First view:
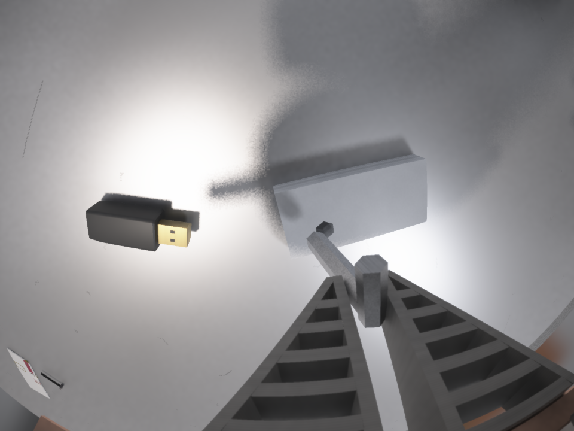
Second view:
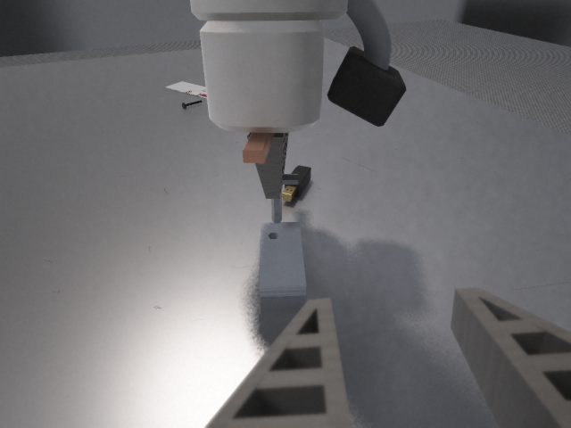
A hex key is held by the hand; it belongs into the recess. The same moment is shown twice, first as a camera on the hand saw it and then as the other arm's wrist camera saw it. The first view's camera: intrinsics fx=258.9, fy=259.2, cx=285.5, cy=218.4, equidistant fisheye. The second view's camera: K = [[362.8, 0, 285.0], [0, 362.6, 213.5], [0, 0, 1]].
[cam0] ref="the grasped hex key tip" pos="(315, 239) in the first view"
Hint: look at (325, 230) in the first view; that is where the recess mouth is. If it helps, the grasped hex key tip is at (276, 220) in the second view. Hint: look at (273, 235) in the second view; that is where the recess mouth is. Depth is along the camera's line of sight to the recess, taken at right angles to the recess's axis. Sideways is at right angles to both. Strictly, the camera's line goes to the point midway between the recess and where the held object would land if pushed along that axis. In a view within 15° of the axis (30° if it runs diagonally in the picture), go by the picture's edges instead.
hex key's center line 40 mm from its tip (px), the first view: (379, 317)
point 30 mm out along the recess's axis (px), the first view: (350, 278)
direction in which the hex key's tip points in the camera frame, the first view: [-0.26, -0.36, 0.90]
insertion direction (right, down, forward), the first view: [-0.11, -0.41, 0.91]
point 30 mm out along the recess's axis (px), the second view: (272, 199)
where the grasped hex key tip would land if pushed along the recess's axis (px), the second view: (277, 230)
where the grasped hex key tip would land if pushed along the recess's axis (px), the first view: (310, 228)

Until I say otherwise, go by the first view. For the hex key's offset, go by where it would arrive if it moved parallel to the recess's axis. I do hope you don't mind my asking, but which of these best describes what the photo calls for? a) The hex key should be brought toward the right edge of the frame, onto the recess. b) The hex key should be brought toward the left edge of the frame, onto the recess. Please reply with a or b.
a

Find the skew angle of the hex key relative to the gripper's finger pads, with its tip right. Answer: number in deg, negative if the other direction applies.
-16.5

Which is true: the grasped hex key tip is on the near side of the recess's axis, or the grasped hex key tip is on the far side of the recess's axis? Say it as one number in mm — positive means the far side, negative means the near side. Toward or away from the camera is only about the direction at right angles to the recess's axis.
-4

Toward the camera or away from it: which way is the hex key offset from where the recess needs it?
Toward
